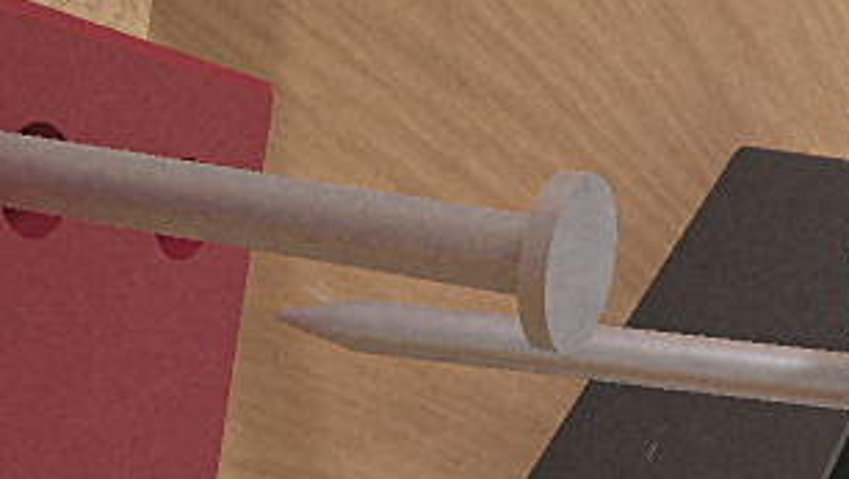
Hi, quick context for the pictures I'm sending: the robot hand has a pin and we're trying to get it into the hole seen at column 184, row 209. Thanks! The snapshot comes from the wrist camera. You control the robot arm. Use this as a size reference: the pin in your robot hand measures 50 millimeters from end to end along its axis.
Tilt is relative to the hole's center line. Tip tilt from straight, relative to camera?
18.8° toward the camera.
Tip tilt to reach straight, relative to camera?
18.8° away from the camera.
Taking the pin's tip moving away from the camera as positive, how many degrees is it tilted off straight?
-18.8°
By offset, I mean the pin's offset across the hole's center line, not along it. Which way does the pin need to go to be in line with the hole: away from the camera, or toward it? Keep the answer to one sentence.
It needs to go away from the camera.
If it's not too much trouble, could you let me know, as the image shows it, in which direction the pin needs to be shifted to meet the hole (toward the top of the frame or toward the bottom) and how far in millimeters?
Toward the top of the frame, 4.6 mm
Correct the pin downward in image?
No
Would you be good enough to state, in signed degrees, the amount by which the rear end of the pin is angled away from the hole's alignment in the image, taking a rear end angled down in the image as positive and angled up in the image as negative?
-3.6°
